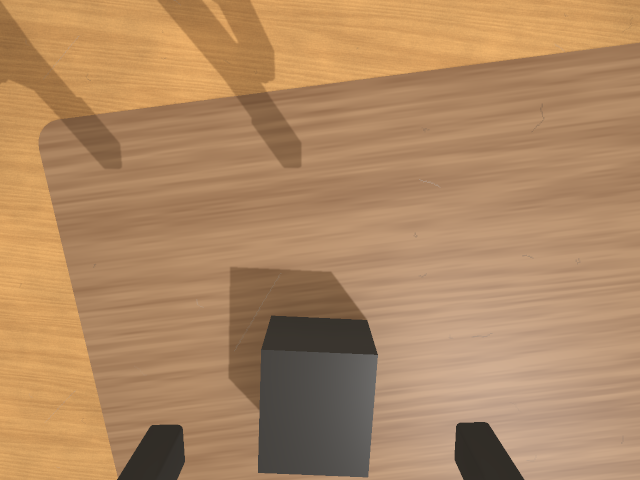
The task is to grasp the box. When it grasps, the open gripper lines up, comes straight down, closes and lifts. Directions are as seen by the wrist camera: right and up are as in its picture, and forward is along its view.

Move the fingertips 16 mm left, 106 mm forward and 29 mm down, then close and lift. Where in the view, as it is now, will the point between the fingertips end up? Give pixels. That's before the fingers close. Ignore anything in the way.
[288, 404]

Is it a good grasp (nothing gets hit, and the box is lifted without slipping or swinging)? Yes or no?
No
